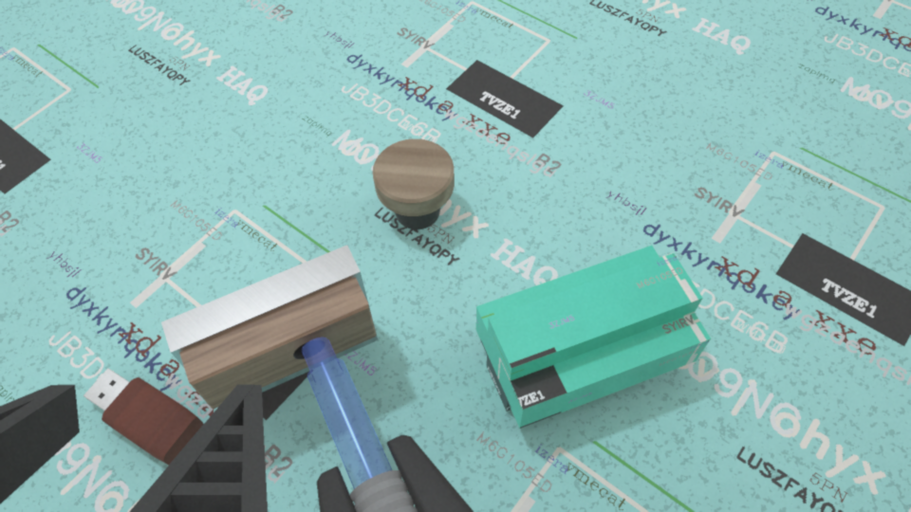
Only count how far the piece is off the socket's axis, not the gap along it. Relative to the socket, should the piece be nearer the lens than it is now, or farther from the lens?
Farther

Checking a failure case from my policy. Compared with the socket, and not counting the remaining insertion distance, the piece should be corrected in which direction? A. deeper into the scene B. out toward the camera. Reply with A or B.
A

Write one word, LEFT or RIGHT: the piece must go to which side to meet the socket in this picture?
LEFT

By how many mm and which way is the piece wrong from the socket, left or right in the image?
2 mm right
